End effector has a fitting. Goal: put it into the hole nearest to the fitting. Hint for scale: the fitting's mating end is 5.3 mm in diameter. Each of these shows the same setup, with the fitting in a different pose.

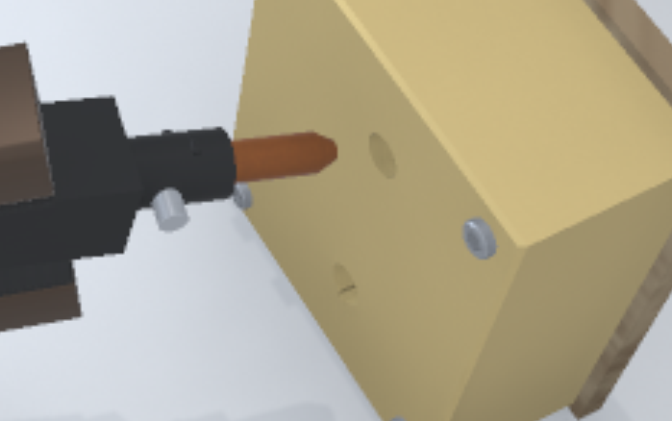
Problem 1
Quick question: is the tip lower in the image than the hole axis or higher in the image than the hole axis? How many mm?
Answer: higher, 3 mm
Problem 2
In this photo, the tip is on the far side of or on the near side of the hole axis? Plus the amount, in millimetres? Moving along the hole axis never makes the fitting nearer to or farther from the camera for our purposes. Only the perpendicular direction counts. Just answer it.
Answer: far side, 2 mm
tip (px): (333, 150)
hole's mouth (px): (382, 156)

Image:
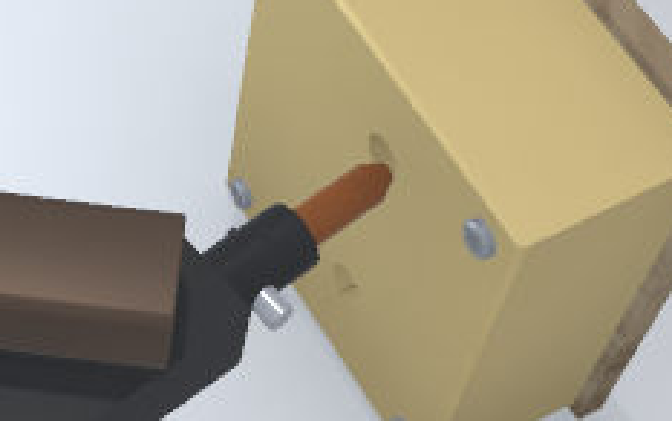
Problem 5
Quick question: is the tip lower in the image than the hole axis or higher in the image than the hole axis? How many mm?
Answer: lower, 2 mm
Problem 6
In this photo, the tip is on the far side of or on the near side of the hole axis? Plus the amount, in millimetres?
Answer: near side, 4 mm
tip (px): (385, 172)
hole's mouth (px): (382, 156)

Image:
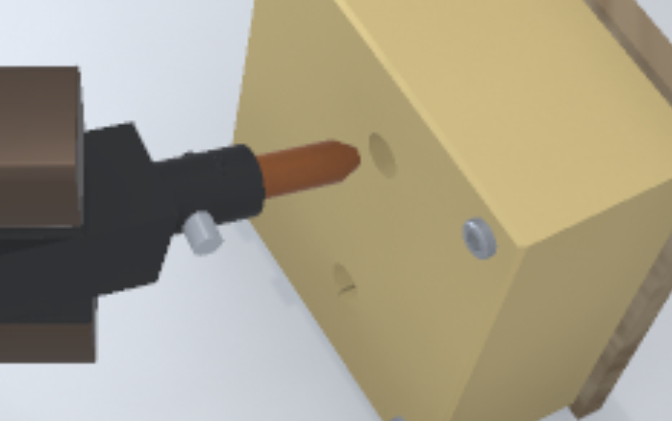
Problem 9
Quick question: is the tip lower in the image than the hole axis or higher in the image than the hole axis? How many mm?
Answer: higher, 1 mm
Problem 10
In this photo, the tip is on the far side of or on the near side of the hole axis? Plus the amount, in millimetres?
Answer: near side, 3 mm
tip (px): (354, 156)
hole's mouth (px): (382, 156)
